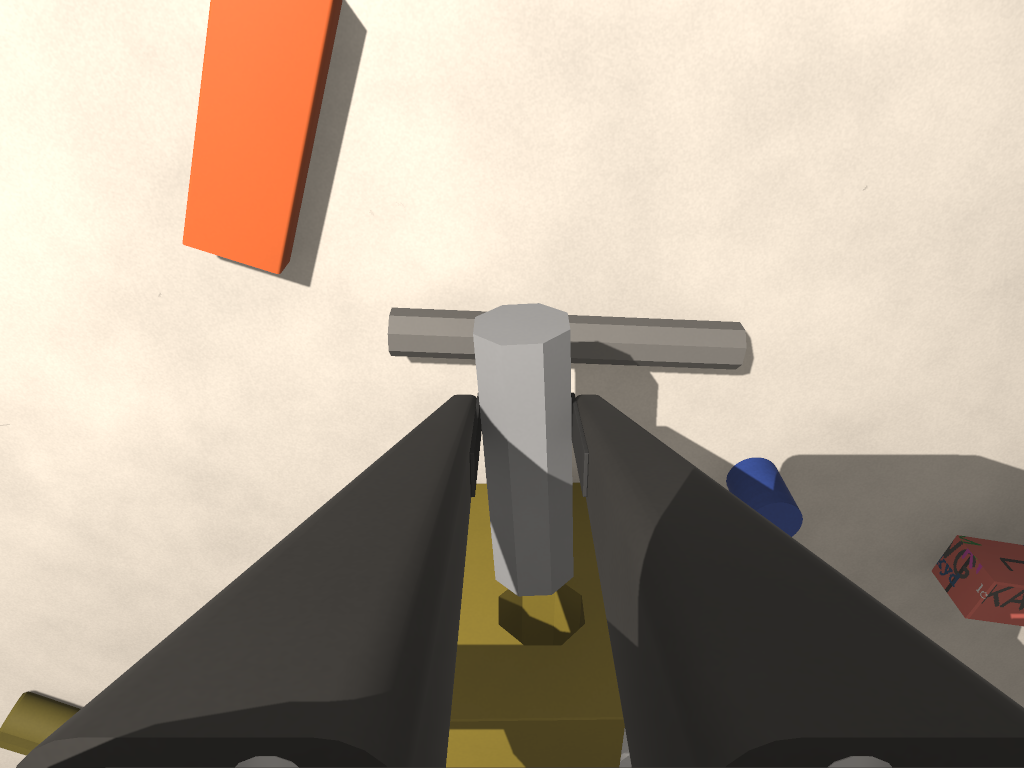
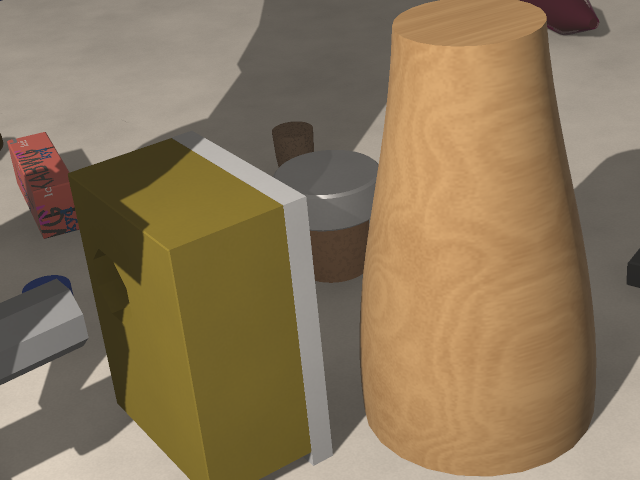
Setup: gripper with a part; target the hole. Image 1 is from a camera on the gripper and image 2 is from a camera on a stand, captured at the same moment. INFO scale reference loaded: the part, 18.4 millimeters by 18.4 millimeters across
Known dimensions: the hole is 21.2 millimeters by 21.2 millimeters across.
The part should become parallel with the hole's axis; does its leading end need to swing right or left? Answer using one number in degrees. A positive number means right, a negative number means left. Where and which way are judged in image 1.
-3
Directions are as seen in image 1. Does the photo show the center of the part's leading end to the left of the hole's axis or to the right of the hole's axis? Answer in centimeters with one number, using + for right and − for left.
-0.20
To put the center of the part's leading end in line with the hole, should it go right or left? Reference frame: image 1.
Right
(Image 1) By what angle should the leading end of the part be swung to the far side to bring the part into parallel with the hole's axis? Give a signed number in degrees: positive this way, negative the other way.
1
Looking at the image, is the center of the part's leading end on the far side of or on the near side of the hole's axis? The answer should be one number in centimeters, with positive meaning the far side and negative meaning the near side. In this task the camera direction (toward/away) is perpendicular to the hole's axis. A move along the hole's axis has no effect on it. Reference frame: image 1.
0.11
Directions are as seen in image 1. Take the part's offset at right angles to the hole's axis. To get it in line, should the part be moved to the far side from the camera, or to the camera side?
To the camera side, 1.1 mm.
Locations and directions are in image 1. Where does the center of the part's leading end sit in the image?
(534, 566)
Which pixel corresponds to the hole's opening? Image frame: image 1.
(541, 609)
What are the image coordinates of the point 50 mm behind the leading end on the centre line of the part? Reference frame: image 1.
(524, 387)
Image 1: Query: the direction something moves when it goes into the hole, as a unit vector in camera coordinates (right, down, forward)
[0.00, 0.86, 0.52]
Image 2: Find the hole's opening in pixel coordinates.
(112, 287)
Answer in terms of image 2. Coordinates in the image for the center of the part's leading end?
(70, 312)
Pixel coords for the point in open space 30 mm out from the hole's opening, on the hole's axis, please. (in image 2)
(9, 328)
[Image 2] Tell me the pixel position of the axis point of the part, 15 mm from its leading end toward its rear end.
(19, 335)
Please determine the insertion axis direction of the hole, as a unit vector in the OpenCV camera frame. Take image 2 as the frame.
[0.82, -0.34, 0.47]
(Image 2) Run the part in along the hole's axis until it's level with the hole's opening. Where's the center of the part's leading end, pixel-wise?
(115, 293)
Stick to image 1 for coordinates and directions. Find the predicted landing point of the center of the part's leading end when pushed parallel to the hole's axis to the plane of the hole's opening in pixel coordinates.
(533, 605)
